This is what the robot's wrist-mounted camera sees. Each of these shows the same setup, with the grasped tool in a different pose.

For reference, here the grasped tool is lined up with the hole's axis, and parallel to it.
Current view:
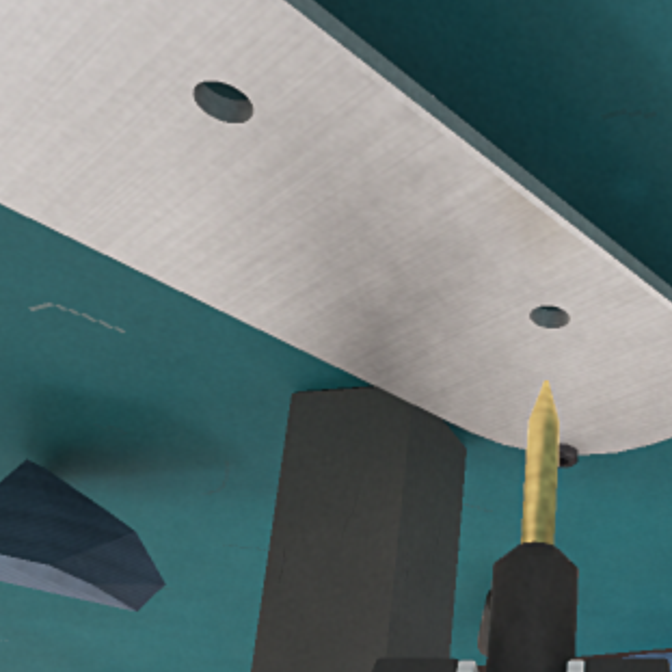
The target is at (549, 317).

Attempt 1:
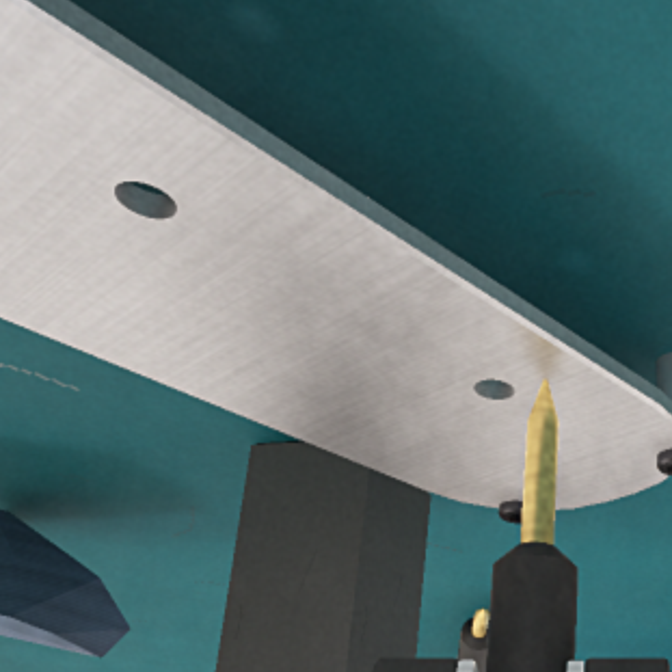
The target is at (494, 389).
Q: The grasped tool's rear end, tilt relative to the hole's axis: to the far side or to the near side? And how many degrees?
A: 0°

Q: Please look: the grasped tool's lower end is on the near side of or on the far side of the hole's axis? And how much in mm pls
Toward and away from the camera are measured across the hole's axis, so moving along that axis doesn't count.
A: 3.1 mm to the near side

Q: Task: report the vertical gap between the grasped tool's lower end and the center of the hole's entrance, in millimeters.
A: 0.2

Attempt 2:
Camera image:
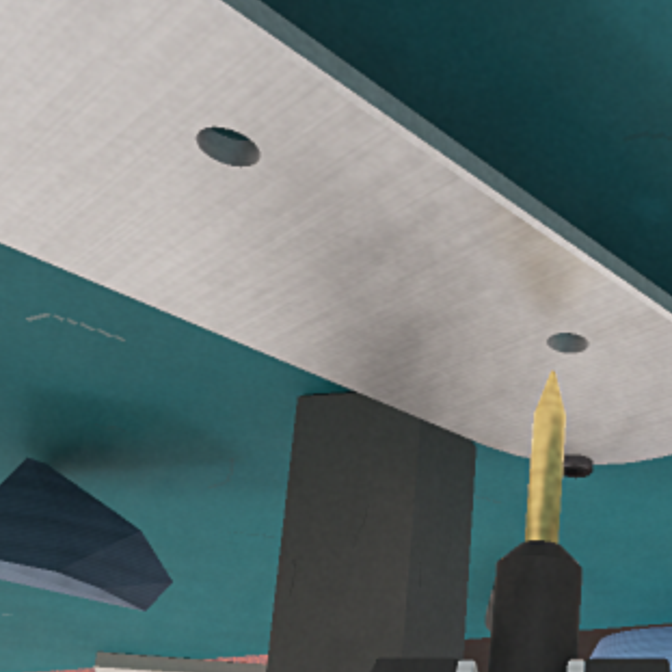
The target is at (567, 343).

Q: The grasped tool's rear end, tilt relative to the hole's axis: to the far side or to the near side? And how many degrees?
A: 0°

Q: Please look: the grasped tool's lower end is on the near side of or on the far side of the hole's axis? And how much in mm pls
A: 0.3 mm to the far side

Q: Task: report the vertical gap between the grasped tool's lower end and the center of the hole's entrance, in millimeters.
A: 2.9

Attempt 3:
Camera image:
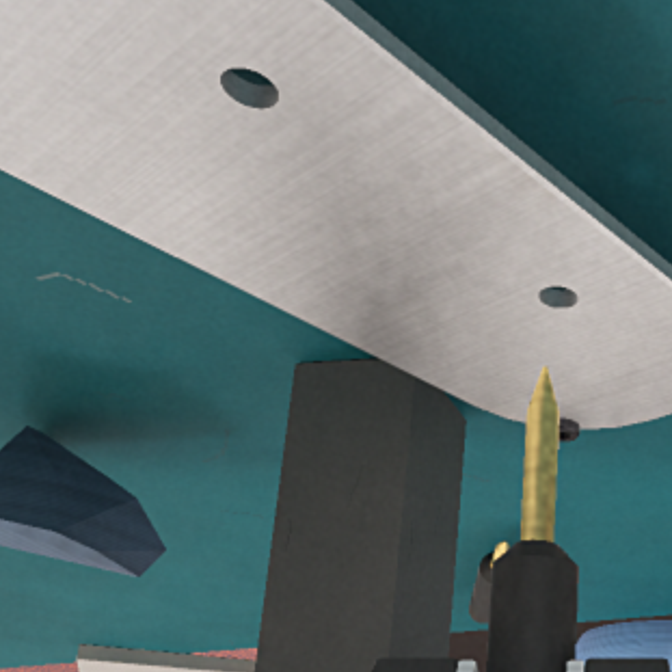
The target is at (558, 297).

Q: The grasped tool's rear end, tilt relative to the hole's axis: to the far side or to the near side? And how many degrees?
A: 3° to the far side

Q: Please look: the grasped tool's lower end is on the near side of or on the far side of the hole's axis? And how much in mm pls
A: 4.7 mm to the near side

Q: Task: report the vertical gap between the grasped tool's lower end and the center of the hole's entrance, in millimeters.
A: 10.3

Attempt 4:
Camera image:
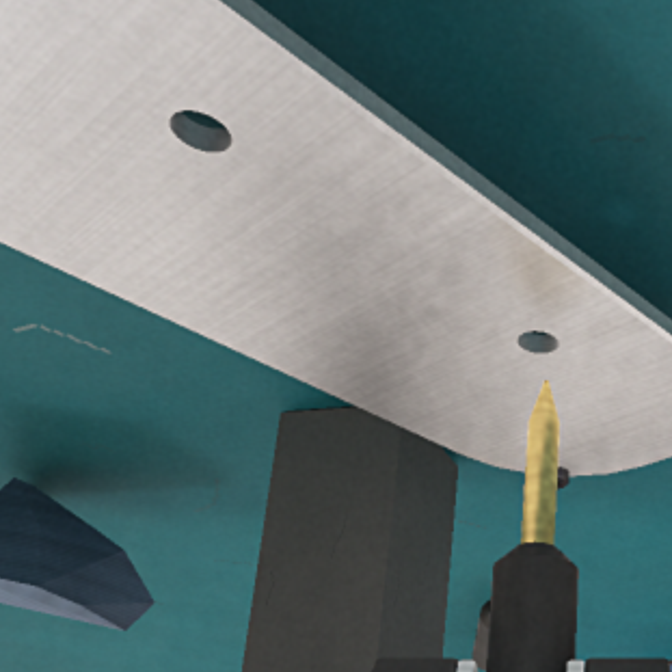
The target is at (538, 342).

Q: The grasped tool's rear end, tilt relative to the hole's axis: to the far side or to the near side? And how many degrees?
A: 0°

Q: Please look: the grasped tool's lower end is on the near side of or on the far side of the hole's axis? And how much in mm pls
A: 0.4 mm to the far side

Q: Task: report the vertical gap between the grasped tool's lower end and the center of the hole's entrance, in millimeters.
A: 3.9

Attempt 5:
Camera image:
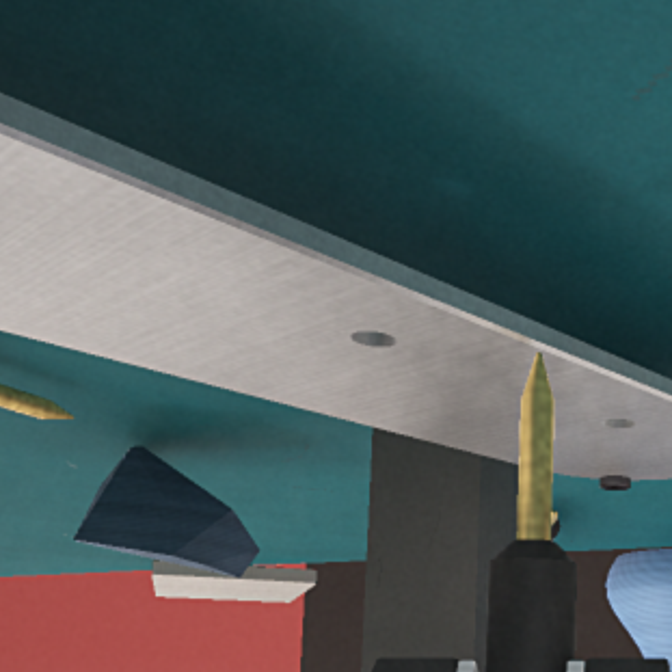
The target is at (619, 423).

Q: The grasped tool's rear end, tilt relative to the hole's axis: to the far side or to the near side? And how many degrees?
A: 0°

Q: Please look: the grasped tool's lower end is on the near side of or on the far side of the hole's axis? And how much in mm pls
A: 25.2 mm to the near side

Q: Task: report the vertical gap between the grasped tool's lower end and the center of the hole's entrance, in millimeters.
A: 0.7

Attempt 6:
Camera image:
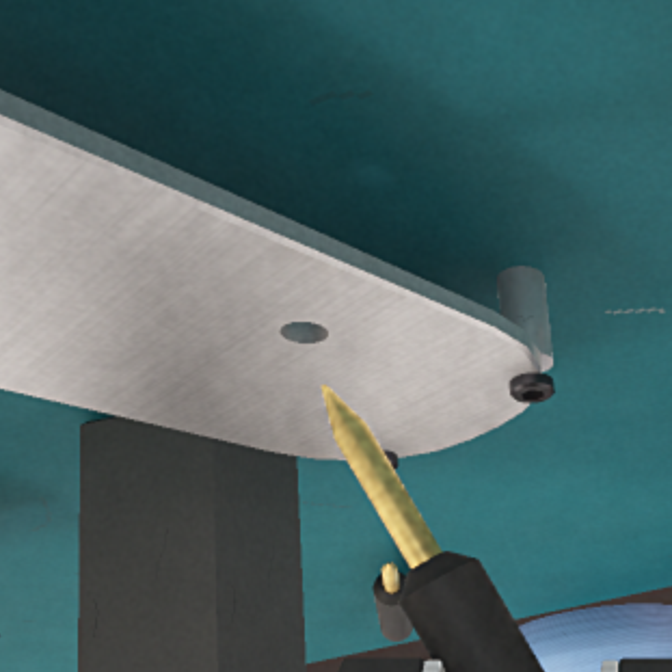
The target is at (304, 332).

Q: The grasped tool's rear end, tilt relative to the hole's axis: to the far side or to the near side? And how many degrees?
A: 7° to the far side

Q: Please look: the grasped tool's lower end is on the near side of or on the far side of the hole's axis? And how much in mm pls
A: 2.7 mm to the near side

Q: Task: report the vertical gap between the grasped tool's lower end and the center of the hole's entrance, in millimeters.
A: 6.3
